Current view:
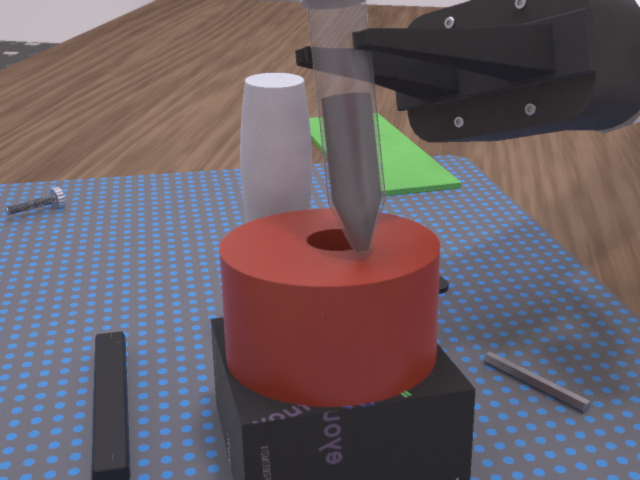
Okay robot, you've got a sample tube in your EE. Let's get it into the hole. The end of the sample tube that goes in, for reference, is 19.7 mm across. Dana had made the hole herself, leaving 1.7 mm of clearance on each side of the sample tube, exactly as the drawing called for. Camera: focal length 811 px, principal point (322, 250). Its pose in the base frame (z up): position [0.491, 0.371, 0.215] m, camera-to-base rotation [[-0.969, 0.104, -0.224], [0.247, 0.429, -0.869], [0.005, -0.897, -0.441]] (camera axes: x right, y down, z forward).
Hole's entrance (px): (338, 239)
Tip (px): (362, 253)
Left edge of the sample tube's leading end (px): (355, 254)
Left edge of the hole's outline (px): (306, 239)
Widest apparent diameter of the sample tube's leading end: 14 px
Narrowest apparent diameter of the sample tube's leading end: 1 px
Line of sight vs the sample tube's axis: 87 degrees
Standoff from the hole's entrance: 2 mm
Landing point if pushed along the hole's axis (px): (362, 259)
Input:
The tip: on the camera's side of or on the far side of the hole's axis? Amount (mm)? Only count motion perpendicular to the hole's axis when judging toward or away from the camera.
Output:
19 mm to the camera's side
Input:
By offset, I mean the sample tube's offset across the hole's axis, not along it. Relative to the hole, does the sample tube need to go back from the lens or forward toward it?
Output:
Back from the lens, 19 mm.
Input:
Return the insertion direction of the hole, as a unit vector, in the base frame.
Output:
[0.00, 0.09, -1.00]
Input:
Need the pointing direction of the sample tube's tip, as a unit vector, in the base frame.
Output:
[-0.01, 0.41, -0.91]
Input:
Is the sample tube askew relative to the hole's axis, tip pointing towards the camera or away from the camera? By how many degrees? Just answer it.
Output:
18 degrees towards
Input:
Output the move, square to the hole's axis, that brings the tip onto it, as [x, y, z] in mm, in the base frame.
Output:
[2.7, -20.8, -1.9]
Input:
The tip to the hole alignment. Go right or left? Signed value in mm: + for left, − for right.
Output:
8
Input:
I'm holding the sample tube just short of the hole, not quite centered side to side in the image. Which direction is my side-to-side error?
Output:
Rightward.
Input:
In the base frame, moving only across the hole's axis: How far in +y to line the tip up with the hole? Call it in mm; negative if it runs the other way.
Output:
-21
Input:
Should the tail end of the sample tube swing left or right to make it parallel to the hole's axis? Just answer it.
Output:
Right
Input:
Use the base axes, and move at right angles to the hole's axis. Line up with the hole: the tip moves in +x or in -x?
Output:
+x
